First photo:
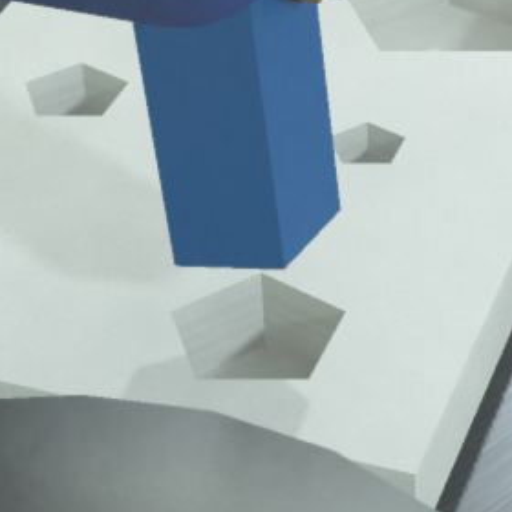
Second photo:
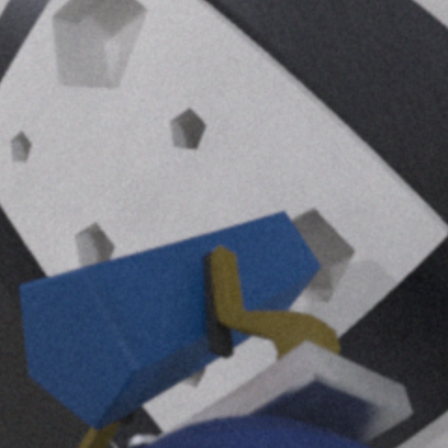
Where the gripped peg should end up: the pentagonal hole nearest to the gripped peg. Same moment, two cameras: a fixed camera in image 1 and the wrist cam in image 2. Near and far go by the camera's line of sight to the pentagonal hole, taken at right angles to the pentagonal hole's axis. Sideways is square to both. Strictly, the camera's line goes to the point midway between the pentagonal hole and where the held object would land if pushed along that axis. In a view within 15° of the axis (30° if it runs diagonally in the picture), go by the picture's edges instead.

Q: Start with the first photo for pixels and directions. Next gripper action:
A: Tilt the gripped peg's back end 4° right and 3° closer to the camera, pivoting on its leading end. Twist it 10° counterclockwise, as seen from its back end. Shift the gripped peg 0.6 mm right and 5.7 mm closer to the camera. Then push it straight in.
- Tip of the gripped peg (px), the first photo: (248, 227)
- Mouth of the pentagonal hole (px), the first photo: (256, 329)
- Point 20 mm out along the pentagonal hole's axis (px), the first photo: (252, 246)
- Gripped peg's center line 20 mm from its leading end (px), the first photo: (234, 135)
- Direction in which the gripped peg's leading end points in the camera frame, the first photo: [0.09, 0.82, 0.56]
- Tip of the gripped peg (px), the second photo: (270, 261)
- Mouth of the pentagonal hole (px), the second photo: (306, 257)
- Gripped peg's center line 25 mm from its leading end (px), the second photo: (231, 279)
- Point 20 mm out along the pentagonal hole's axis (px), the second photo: (287, 267)
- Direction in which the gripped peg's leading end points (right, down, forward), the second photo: [0.60, -0.05, 0.79]
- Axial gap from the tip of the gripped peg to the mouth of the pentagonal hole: 20.2 mm
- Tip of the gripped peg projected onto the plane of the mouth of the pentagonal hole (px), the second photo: (291, 252)
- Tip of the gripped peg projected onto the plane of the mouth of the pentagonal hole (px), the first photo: (252, 311)
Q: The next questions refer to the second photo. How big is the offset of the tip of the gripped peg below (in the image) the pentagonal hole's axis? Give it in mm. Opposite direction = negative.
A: -3.9
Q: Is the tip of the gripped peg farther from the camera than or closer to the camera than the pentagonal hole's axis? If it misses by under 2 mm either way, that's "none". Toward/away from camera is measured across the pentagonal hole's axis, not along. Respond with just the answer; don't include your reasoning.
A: Farther
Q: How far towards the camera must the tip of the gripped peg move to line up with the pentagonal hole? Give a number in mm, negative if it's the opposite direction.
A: 4.2
